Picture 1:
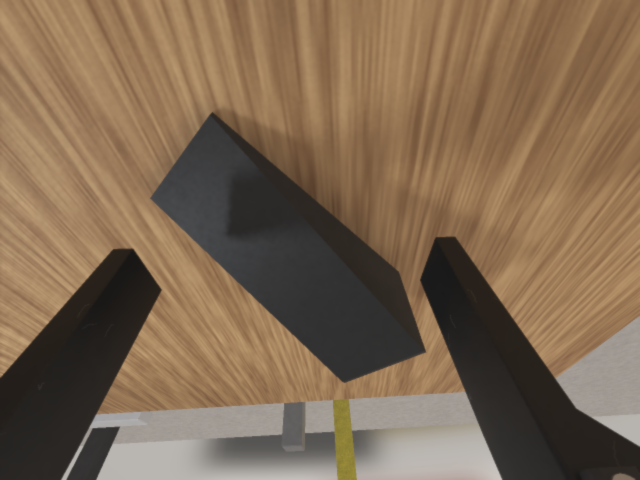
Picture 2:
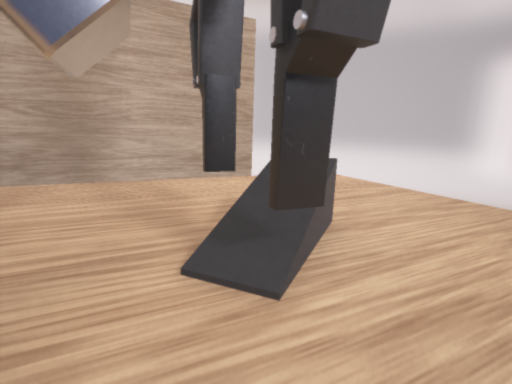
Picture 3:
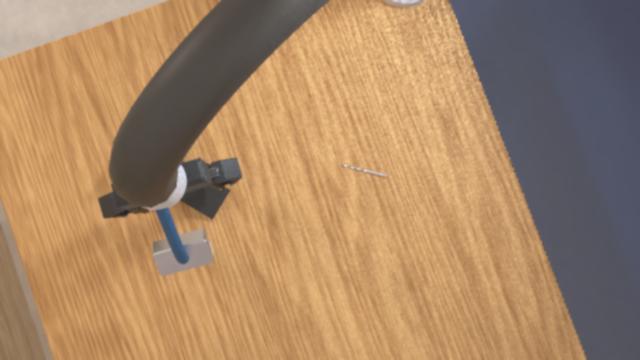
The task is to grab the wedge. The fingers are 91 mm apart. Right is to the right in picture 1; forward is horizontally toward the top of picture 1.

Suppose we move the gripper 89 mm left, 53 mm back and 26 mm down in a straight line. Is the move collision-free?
No.
